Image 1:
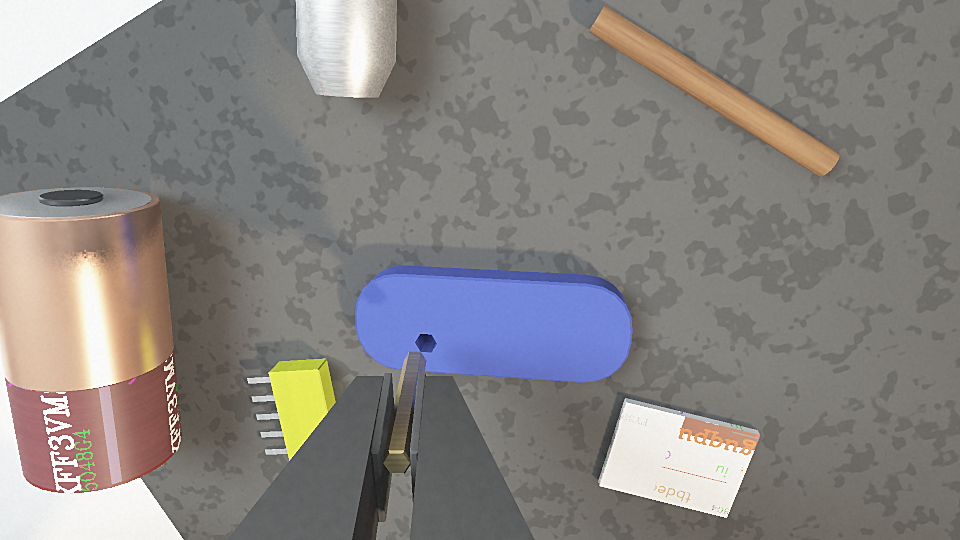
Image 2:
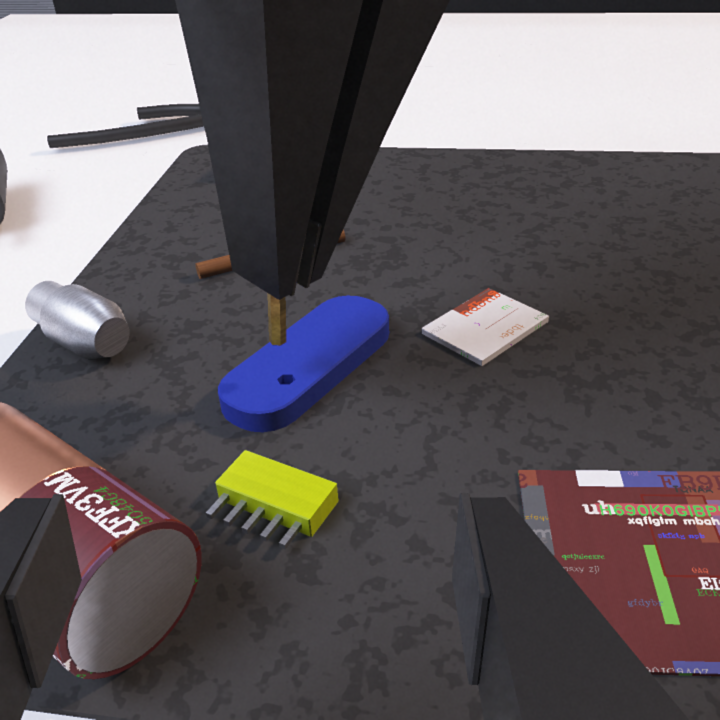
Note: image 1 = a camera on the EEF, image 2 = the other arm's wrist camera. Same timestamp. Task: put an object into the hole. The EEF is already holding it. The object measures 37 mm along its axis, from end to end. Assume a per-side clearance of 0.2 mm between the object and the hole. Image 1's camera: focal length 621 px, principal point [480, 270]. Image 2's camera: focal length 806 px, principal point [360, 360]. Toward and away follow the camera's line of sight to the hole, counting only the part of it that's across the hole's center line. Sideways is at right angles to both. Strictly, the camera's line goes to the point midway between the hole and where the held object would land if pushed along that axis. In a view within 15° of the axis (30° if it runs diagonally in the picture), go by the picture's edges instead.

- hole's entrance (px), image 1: [426, 343]
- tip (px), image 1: [415, 359]
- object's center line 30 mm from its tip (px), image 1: [400, 439]
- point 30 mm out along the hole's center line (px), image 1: [393, 410]
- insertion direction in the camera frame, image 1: [0.11, -0.30, 0.95]
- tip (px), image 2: [277, 342]
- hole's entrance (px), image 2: [286, 379]
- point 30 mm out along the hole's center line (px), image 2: [274, 286]
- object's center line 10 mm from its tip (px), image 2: [276, 308]
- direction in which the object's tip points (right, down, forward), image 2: [-0.03, 0.86, 0.50]
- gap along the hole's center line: 11.9 mm
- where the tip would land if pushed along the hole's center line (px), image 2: [282, 377]
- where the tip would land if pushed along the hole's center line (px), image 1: [426, 337]

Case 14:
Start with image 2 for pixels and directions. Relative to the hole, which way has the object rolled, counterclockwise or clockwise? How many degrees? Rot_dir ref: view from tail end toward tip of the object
0°

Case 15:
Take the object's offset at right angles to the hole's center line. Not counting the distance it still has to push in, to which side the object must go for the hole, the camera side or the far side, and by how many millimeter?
To the camera side, 1.1 mm.

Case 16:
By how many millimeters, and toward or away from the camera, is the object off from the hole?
1.1 mm away from the camera.

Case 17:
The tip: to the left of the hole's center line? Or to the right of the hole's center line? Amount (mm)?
left, 1.0 mm

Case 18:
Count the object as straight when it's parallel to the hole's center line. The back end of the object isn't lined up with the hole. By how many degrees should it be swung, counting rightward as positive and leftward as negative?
-5°

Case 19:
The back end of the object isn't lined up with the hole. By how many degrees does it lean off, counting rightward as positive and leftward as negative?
+5°

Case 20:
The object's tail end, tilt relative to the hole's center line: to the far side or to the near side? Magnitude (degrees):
far side, 6°

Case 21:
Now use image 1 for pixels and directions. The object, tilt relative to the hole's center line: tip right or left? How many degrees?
left, 7°

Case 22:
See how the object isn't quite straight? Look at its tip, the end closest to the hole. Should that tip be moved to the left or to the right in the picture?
Right
